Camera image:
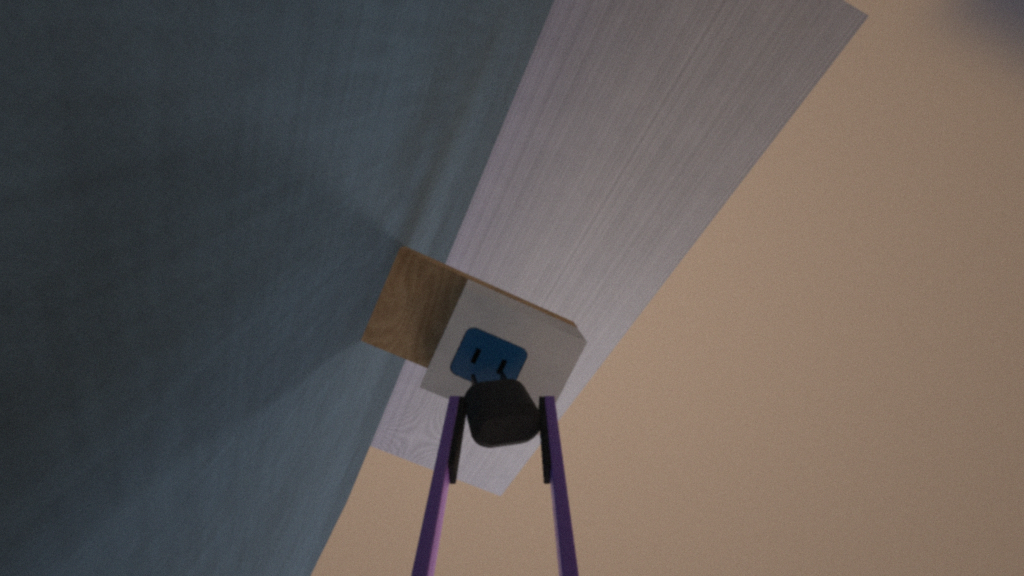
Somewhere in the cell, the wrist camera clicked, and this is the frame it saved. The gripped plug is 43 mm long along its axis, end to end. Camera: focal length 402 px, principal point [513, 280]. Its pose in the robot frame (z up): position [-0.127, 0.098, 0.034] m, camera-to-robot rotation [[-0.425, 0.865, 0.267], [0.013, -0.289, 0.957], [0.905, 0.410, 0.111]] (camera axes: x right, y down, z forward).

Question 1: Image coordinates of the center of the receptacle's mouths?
[488, 361]
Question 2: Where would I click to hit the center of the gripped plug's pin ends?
[487, 378]
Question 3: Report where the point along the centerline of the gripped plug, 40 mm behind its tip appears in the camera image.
[507, 425]
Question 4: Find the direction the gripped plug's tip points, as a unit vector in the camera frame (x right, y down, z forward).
[-0.23, -0.17, 0.96]
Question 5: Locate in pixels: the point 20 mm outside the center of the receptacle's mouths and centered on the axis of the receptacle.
[487, 379]
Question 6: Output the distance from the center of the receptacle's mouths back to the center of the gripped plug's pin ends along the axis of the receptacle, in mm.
5.3 mm
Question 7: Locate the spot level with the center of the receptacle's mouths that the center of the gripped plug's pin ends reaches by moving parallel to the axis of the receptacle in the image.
[487, 374]
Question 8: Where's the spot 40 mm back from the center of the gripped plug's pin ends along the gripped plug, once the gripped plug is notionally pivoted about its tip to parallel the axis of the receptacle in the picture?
[484, 427]
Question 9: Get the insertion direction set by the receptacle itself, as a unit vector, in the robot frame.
[0.13, 0.99, 0.00]
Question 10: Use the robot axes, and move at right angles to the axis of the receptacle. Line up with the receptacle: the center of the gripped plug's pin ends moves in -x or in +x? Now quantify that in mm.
-x, 5.6 mm
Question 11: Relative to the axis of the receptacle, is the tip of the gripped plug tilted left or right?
Left
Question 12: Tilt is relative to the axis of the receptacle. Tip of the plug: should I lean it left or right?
Right.
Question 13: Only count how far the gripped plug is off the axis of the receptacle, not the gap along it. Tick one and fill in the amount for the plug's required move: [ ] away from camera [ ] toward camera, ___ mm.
Toward camera, 6.0 mm
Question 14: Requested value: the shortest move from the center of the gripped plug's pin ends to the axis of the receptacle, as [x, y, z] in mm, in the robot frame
[-5.6, 0.8, -2.0]
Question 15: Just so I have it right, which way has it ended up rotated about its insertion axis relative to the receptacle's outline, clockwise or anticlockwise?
Anticlockwise
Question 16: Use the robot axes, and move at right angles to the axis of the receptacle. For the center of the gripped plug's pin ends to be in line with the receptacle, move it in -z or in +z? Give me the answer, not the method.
-z
